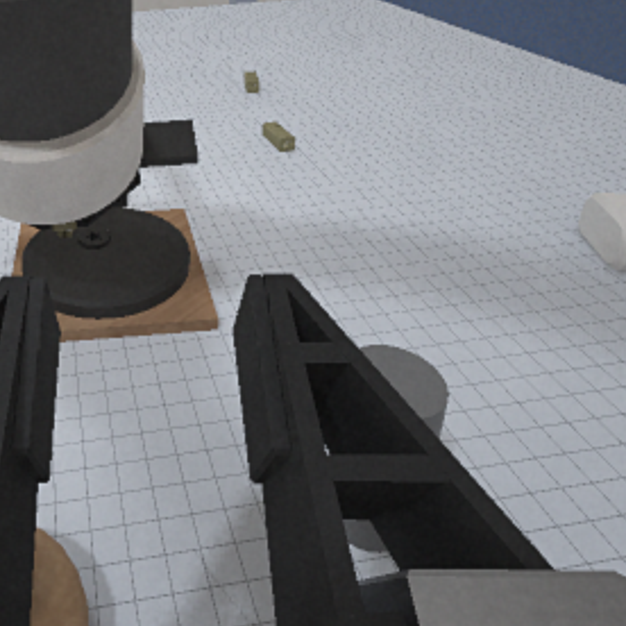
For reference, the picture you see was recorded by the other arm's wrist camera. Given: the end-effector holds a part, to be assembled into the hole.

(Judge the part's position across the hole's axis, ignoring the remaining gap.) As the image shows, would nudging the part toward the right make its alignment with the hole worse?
No
